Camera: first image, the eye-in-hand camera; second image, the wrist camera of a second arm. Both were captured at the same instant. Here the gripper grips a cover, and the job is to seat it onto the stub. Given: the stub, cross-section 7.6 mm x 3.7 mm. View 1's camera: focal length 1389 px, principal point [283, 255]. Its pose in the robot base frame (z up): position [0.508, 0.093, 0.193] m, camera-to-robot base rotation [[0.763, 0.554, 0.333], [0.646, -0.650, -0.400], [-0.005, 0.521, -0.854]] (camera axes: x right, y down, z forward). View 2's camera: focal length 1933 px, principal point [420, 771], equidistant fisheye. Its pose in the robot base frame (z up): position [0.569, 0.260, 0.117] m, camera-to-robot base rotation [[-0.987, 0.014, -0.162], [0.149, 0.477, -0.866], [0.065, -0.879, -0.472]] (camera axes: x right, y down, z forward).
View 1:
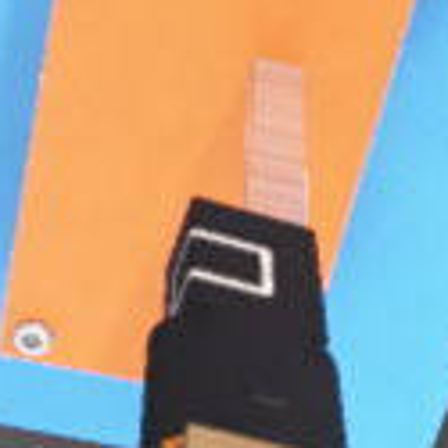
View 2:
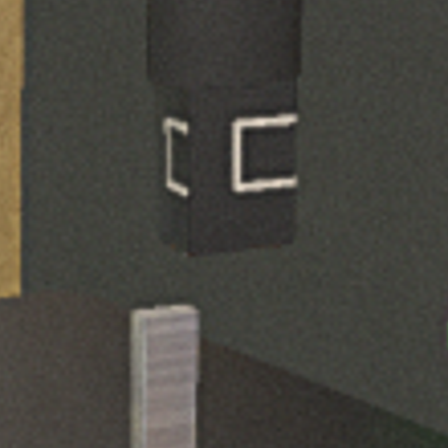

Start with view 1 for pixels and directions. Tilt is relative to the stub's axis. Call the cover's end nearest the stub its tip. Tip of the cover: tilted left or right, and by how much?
Left by 3°
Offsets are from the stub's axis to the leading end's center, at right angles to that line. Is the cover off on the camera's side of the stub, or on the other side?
the camera's side
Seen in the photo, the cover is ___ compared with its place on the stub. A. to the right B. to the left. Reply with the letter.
B
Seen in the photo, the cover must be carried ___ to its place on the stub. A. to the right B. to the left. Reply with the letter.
A
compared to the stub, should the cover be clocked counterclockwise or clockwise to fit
counterclockwise
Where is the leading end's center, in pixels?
[240, 249]
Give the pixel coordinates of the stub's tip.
[272, 256]
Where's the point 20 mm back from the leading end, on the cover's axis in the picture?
[243, 359]
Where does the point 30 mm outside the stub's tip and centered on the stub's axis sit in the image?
[269, 416]
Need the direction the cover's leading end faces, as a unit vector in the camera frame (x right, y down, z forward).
[-0.04, -0.53, 0.85]
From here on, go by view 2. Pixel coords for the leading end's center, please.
[225, 241]
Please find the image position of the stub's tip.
[165, 311]
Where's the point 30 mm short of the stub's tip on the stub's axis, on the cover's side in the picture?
[172, 71]
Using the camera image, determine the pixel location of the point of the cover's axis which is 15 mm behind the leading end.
[225, 120]
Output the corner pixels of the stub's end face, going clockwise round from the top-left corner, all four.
[131, 311], [185, 304], [200, 311], [145, 318]
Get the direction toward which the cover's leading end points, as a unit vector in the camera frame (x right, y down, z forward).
[-0.03, 0.87, 0.50]
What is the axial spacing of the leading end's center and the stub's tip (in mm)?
10
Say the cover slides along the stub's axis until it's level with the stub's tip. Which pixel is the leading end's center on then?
[223, 318]
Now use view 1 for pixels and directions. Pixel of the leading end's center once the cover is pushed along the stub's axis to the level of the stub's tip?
[243, 205]
